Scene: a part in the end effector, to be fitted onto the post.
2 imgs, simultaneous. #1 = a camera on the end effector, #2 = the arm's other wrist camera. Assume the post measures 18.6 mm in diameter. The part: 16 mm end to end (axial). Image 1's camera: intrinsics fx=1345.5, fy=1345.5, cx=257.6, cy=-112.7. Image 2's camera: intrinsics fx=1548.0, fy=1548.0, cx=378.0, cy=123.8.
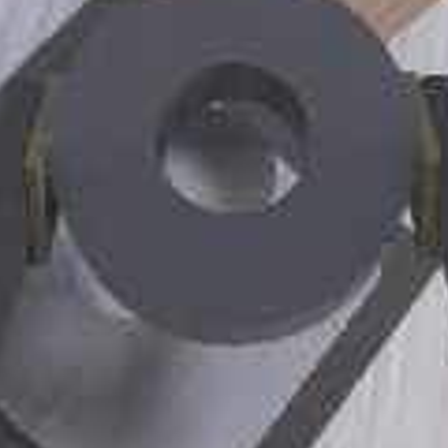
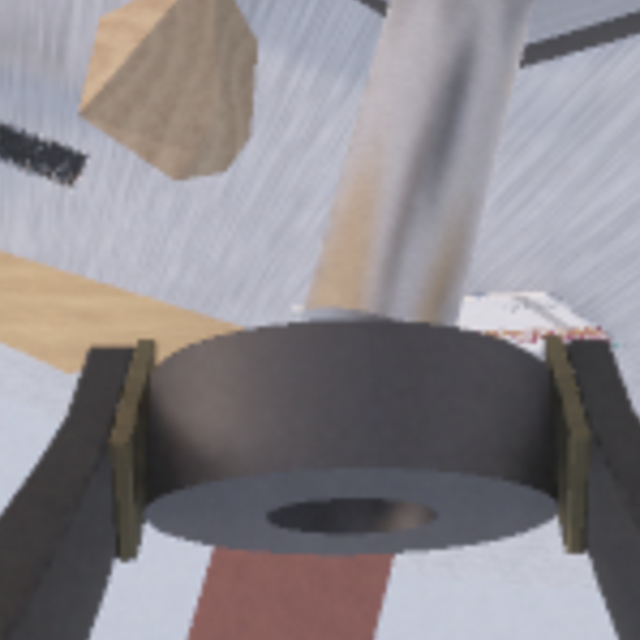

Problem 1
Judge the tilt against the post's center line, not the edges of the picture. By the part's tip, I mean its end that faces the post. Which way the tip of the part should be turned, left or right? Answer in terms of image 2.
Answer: It should be turned to the right.
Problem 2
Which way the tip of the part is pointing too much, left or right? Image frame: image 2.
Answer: It points too much to the left.
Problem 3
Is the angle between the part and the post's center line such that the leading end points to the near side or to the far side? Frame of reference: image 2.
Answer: far side
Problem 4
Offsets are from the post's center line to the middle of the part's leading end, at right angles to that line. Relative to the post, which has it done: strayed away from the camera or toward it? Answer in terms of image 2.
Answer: toward
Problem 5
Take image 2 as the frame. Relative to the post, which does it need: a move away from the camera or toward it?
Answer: away
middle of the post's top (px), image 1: (213, 168)
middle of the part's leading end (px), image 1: (234, 169)
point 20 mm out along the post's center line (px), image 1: (251, 126)
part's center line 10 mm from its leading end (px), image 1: (233, 148)
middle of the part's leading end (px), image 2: (350, 382)
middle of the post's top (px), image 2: (374, 337)
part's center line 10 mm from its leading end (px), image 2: (351, 467)
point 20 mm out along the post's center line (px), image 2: (332, 500)
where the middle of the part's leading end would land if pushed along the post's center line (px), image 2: (364, 330)
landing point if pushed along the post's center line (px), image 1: (222, 181)
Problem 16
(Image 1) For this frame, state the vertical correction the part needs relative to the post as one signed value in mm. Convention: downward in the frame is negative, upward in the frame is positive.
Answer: +1.8 mm
